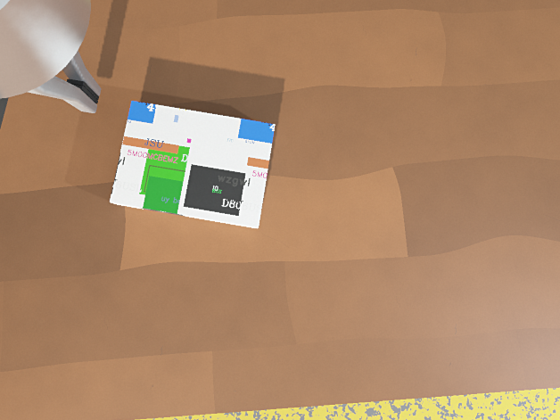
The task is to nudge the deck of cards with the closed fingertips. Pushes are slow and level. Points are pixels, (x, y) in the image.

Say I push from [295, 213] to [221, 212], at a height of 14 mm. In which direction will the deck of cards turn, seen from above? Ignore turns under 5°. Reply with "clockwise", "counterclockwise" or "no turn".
clockwise
